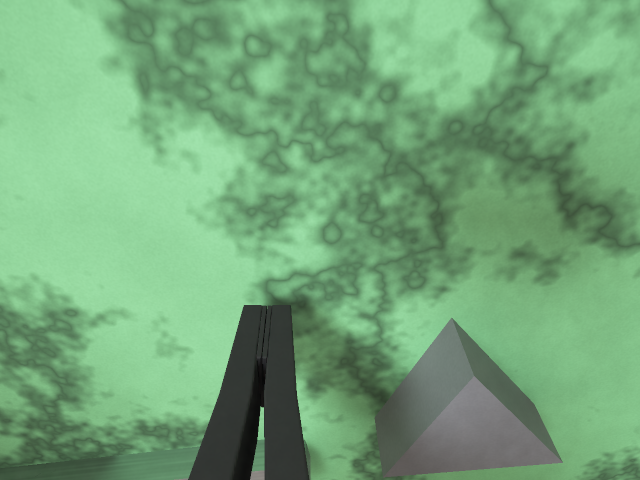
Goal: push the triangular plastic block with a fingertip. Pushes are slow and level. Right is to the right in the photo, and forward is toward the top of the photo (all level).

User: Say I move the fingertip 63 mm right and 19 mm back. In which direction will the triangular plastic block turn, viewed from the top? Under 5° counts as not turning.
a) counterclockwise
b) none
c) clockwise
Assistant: c

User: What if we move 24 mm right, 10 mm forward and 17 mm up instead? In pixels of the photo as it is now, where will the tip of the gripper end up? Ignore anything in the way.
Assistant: [364, 355]

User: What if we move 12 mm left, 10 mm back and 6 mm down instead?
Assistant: [232, 340]

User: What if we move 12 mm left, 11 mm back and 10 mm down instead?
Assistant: [234, 333]

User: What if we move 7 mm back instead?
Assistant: [270, 348]

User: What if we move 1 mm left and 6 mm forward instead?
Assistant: [263, 314]
